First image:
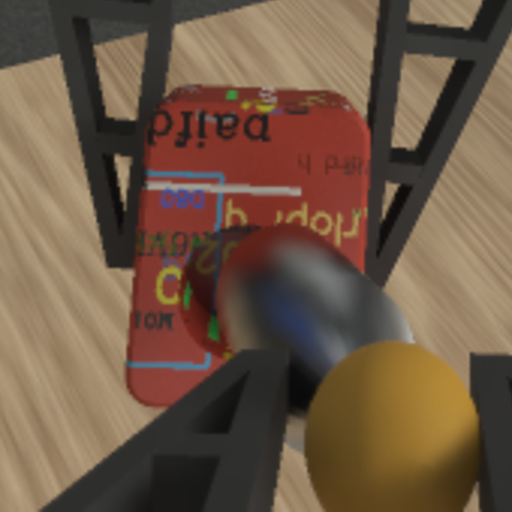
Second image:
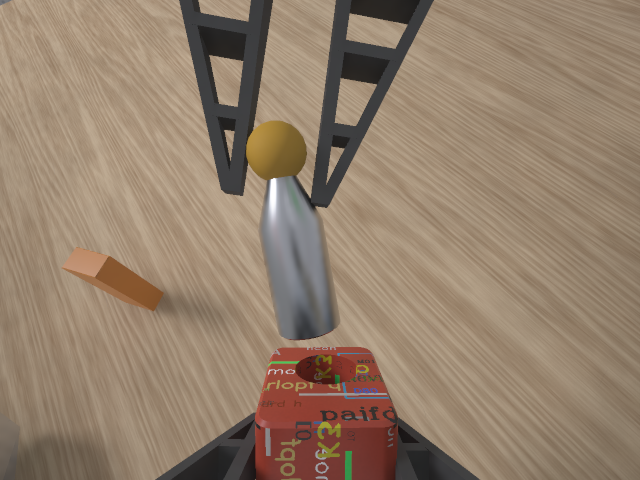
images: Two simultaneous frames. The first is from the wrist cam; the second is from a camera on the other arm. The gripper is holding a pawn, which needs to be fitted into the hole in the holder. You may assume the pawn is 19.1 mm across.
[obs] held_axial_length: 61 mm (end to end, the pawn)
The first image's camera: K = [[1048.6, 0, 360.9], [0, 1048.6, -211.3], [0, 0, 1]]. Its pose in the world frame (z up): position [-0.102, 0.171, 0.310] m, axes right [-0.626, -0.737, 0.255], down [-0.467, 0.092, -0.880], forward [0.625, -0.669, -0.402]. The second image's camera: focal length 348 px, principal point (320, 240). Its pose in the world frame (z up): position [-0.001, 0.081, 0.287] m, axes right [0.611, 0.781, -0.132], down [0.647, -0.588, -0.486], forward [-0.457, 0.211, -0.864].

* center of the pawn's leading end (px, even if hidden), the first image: (281, 292)
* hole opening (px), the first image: (242, 292)
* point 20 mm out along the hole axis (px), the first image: (241, 333)
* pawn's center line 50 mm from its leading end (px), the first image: (384, 430)
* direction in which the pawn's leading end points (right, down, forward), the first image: [-0.28, 0.18, 0.94]
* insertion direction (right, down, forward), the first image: [-0.10, 0.18, 0.98]
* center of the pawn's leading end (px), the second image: (309, 327)
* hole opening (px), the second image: (326, 368)
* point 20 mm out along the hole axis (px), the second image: (326, 307)
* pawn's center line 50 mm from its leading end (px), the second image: (278, 161)
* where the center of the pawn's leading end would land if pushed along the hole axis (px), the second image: (309, 374)
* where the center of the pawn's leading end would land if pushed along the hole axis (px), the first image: (278, 264)
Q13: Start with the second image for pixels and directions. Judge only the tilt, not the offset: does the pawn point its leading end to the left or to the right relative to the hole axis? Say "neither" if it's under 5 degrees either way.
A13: right
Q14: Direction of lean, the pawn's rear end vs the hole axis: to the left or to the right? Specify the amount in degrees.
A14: left, 10 degrees
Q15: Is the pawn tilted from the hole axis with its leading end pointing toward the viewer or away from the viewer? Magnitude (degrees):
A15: away, 1 degree
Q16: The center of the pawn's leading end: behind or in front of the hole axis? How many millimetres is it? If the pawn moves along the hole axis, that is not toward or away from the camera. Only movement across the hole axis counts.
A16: in front, 4.3 mm
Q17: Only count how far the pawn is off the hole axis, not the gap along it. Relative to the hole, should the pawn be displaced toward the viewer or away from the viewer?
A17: Away from the viewer
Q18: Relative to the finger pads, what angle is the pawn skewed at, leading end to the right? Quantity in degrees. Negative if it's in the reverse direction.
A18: 18
